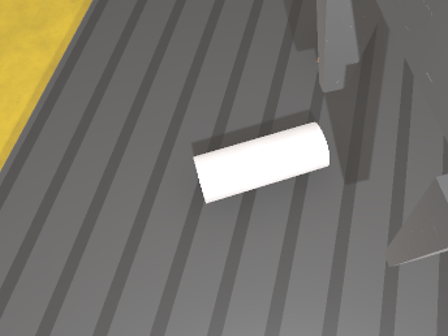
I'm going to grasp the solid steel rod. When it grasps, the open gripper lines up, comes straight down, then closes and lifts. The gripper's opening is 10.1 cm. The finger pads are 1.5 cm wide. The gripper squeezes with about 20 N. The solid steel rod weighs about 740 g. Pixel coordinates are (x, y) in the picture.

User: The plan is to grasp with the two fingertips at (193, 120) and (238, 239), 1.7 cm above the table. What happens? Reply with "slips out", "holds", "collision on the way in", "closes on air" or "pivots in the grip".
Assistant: pivots in the grip
